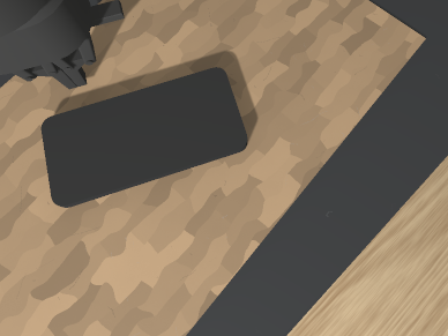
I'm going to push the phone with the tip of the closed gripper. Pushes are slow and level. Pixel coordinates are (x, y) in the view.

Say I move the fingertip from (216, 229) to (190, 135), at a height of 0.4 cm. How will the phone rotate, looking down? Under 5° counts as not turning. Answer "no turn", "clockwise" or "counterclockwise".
counterclockwise
